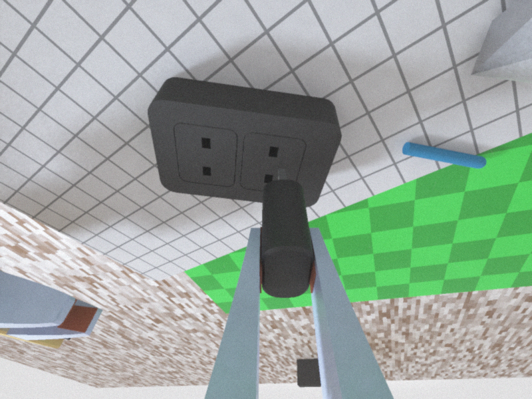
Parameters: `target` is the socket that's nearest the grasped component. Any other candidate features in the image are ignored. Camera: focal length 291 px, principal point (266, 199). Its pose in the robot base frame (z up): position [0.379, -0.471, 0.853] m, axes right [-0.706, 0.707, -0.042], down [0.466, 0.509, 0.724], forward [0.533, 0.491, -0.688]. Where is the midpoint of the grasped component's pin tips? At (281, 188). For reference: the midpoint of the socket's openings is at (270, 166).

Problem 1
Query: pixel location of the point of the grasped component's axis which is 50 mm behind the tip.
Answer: (285, 256)
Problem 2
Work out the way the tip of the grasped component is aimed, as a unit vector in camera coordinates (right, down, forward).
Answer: [0.00, -0.66, 0.76]
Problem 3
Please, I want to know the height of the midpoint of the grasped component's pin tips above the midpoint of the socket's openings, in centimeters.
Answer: 1.71 cm
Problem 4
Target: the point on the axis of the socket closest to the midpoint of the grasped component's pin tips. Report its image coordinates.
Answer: (270, 184)
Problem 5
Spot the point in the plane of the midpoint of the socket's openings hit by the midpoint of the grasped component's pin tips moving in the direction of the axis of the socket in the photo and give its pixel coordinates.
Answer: (281, 169)
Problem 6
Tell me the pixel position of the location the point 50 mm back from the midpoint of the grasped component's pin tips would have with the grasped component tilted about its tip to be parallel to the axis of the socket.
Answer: (280, 262)
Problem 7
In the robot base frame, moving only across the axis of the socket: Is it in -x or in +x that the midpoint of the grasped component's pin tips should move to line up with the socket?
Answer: +x
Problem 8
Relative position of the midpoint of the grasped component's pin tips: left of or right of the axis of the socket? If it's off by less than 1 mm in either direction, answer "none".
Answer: Right
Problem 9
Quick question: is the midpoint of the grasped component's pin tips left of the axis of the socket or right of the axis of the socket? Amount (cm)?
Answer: Right, 0.65 cm
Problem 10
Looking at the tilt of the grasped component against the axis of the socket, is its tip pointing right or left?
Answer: Left
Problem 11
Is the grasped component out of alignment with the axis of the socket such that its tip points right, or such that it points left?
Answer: Left
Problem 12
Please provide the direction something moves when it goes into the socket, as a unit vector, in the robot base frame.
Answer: [0.00, 0.00, -1.00]
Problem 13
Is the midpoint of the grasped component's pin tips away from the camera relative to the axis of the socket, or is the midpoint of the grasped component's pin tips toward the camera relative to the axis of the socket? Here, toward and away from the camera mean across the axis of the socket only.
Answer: Away
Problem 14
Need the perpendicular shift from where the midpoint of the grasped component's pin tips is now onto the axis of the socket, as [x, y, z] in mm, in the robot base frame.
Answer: [3.0, -6.2, 0.0]
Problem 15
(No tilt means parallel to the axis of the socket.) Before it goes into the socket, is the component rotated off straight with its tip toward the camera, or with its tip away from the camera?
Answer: It's rotated with its tip away from the camera.
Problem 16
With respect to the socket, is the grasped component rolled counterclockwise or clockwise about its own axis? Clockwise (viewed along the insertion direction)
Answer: Counterclockwise
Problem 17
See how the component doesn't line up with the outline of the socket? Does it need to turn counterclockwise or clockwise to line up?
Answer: clockwise
